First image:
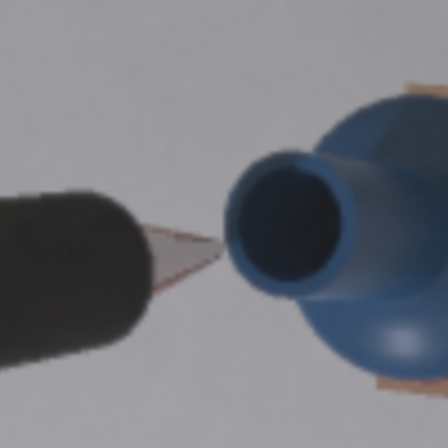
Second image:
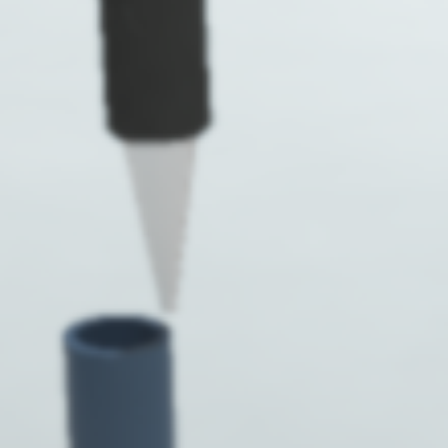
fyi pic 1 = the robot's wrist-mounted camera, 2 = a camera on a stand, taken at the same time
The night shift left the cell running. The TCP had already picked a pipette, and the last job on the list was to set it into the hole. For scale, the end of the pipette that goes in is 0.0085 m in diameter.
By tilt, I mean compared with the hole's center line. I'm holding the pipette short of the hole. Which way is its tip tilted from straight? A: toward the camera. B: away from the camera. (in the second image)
A
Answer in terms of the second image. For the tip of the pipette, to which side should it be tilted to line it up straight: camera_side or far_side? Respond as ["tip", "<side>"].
["tip", "far_side"]
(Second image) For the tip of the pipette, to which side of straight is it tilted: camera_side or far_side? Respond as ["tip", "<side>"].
["tip", "camera_side"]
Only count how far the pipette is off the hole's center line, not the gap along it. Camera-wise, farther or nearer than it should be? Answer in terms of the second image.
Farther
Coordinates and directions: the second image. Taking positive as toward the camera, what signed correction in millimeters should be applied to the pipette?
+3 mm
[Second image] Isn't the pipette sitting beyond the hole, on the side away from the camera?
Yes
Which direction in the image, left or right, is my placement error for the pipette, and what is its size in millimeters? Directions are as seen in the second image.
Right, 6 mm
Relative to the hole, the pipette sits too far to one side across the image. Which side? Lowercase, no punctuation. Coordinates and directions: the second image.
right
